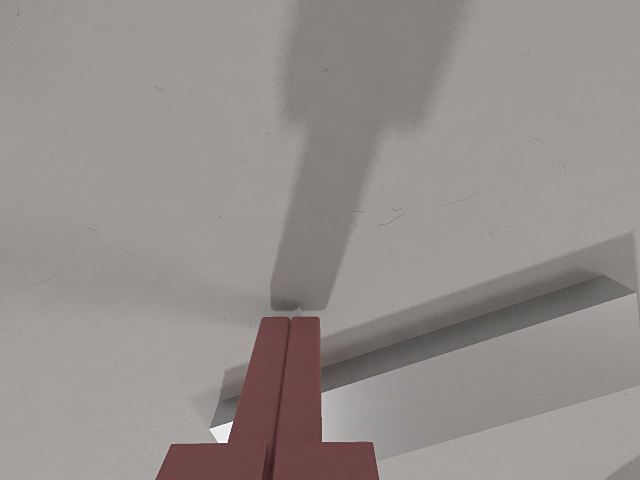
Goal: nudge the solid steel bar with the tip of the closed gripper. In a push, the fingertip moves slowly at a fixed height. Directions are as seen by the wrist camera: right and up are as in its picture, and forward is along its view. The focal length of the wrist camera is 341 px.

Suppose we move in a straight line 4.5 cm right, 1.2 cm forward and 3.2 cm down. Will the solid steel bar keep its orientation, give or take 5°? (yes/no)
no
